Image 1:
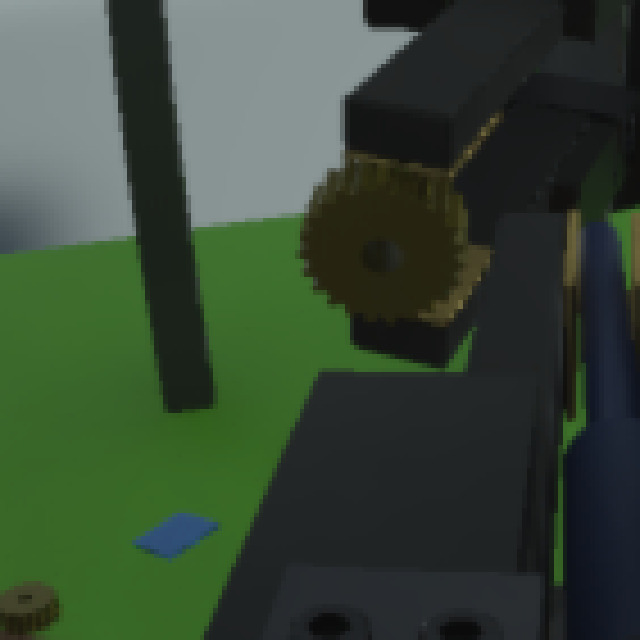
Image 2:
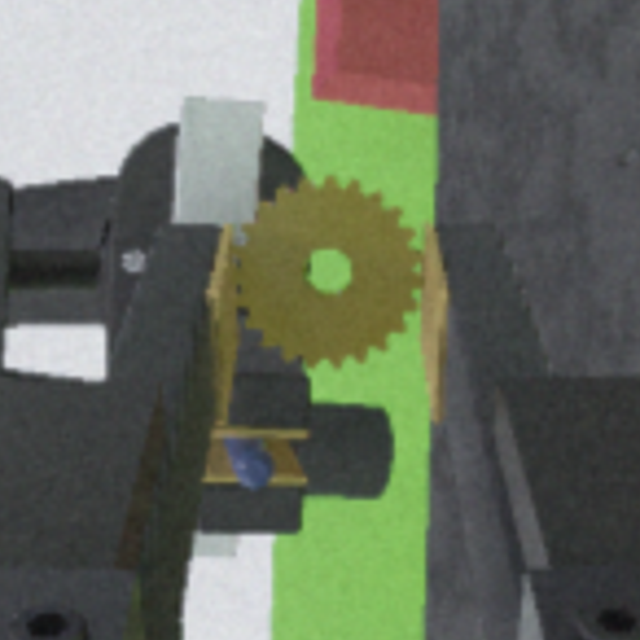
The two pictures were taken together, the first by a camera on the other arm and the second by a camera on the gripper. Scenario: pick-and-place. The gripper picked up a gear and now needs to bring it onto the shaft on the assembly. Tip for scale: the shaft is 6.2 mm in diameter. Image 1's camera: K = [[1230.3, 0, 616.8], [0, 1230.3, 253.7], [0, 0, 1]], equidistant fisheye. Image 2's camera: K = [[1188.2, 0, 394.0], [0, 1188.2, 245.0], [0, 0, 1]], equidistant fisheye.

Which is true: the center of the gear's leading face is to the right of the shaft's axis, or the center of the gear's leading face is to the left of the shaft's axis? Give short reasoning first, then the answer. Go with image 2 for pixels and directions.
Leading end at (329, 268), shaft at (256, 470)
Gap along the axis ≈ 12.0 mm
Pushed straight on, it lands at (316, 261)
Its miss has a component of 63.0 px right
Scale that way ≈ 6.55 px/mm
Offset = 63.0 / 6.55 = 9.6 mm
So: right

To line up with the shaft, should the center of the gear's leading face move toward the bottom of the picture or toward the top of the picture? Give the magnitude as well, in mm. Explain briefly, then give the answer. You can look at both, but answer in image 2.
Leading end at (329, 268), shaft at (256, 470)
Gap along the axis ≈ 12.0 mm
Pushed straight on, it lands at (316, 261)
Its miss has a component of 207.9 px toward the top of the picture
Scale that way ≈ 6.51 px/mm
Offset = 207.9 / 6.51 = 31.9 mm
So: down, 31.9 mm
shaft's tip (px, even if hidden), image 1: (598, 238)
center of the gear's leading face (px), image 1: (381, 256)
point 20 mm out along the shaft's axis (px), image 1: (593, 191)
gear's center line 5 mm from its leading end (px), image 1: (384, 238)
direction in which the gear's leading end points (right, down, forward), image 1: [0.06, 0.56, -0.82]
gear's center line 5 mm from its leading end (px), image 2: (328, 271)
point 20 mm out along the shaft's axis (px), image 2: (272, 508)
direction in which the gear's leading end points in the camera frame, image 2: [-0.02, -0.04, 1.00]
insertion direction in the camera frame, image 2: [-0.23, -0.07, 0.97]
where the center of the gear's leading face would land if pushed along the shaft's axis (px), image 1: (370, 287)

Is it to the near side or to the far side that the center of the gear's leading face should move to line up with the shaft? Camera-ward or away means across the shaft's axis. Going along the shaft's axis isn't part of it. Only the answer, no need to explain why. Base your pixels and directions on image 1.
near side

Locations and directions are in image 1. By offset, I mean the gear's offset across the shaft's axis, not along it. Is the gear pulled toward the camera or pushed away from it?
pushed
